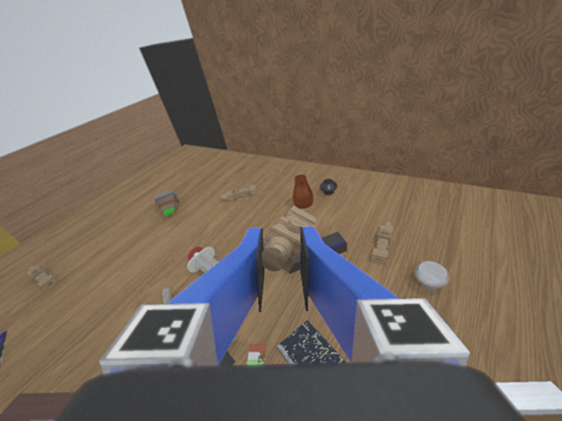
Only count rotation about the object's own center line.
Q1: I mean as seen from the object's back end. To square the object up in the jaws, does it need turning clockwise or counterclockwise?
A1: Counterclockwise
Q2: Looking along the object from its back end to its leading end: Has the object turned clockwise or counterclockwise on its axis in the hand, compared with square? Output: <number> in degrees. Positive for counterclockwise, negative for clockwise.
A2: -27
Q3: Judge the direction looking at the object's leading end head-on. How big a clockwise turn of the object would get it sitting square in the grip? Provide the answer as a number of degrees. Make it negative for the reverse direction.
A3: 27
